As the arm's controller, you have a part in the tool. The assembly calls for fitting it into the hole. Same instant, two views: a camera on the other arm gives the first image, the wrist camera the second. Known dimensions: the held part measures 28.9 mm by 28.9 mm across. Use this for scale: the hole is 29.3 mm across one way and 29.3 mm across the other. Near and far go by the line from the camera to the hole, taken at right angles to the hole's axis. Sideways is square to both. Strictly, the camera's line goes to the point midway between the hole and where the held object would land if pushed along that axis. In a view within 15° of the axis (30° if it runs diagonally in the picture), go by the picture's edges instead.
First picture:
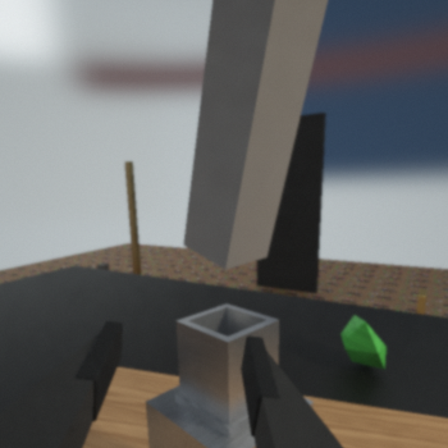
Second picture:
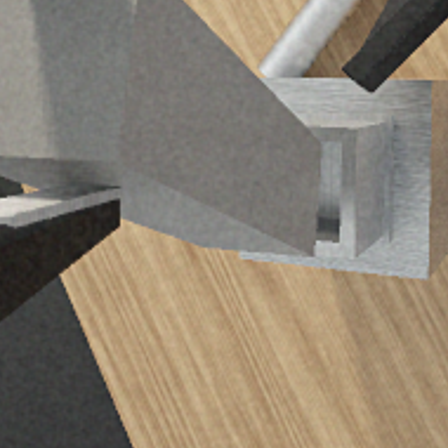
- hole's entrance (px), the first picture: [227, 320]
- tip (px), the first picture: [225, 251]
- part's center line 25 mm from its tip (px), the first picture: [234, 200]
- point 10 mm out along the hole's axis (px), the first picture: [227, 302]
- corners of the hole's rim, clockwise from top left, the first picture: [187, 320], [226, 307], [267, 320], [227, 336]
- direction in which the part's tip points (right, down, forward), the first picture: [-0.14, 0.88, 0.46]
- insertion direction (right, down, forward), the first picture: [0.03, 0.97, 0.24]
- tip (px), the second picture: [262, 196]
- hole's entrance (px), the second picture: [291, 189]
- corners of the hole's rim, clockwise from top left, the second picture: [245, 137], [341, 142], [339, 243], [244, 233]
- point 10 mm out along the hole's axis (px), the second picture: [281, 192]
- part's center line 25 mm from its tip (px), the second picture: [234, 178]
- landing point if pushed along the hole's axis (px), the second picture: [302, 181]
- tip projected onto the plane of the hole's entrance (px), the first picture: [226, 323]

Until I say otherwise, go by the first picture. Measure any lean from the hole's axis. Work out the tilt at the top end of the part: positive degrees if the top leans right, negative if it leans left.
+10°

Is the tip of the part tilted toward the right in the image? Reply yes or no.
no

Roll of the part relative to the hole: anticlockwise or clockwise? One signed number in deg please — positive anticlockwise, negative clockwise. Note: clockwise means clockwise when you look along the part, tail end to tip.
+1

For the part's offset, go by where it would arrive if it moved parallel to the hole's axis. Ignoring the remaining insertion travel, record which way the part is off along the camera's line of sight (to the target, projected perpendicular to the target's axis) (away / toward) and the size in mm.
Toward, 4.1 mm

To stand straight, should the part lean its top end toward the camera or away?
away

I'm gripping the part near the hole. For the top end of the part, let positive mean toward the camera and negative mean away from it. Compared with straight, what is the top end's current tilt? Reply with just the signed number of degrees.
13
